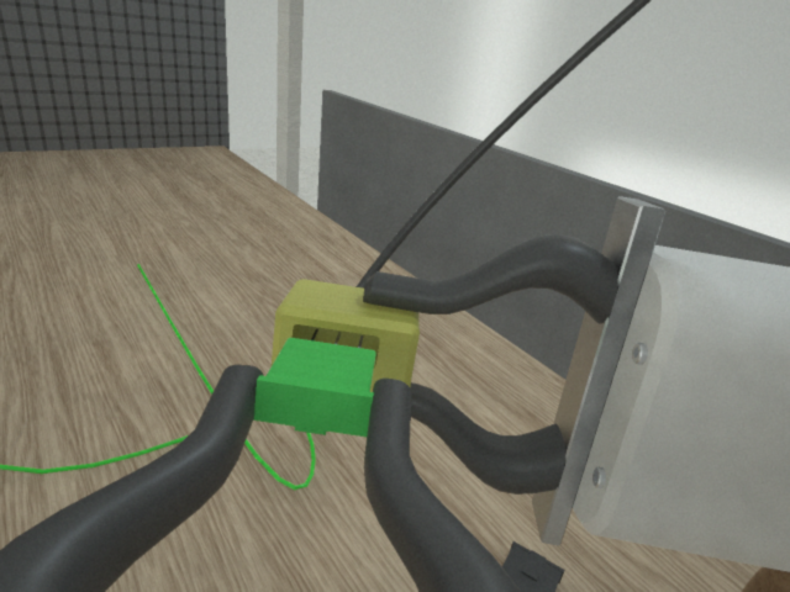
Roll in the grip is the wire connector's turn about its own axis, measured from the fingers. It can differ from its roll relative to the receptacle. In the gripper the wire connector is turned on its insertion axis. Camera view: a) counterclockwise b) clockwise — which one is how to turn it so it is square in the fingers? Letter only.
a
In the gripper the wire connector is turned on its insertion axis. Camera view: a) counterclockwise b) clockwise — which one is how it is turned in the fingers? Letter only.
b
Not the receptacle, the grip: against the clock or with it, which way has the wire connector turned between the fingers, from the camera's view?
with
